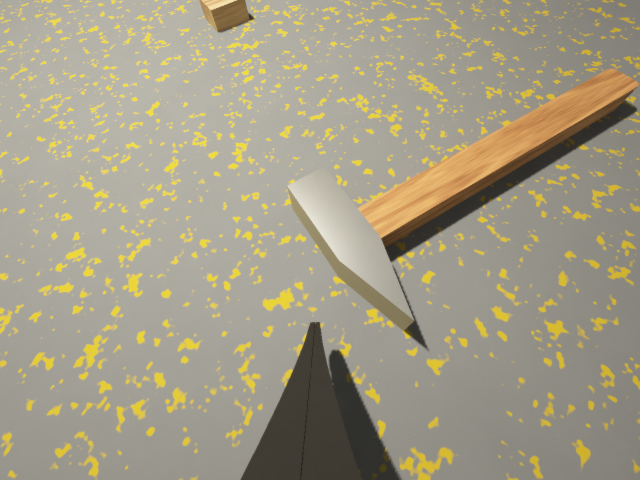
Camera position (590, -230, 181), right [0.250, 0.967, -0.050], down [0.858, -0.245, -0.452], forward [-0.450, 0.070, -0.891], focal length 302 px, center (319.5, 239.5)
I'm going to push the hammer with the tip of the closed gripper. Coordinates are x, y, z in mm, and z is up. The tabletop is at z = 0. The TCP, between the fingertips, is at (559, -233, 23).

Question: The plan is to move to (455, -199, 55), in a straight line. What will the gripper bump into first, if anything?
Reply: Nothing
